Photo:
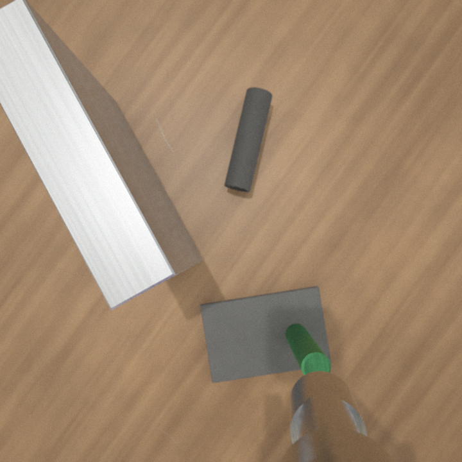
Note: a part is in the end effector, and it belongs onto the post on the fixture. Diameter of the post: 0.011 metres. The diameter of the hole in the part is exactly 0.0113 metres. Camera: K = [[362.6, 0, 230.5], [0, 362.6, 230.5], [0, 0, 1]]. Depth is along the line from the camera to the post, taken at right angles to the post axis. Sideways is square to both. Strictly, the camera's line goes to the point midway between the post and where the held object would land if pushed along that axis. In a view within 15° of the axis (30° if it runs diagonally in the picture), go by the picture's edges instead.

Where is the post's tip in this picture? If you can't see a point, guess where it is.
(316, 368)
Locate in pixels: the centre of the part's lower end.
(321, 402)
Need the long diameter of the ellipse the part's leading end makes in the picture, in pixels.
66
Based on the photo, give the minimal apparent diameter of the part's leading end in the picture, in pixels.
61
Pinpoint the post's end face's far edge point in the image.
(322, 379)
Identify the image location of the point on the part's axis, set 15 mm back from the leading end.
(326, 427)
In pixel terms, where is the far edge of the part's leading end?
(337, 431)
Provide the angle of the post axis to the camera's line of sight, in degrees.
22
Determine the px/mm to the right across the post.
2.7
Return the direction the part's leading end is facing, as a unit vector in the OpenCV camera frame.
[0.16, 0.02, 0.99]
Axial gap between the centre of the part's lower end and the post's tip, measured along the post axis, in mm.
25.4 mm
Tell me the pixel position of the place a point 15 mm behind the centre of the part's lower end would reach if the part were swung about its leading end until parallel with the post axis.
(334, 428)
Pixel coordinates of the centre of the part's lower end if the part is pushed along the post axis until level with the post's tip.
(306, 371)
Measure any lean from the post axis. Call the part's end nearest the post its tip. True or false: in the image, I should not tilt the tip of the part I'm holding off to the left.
False
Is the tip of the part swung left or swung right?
It's swung right.
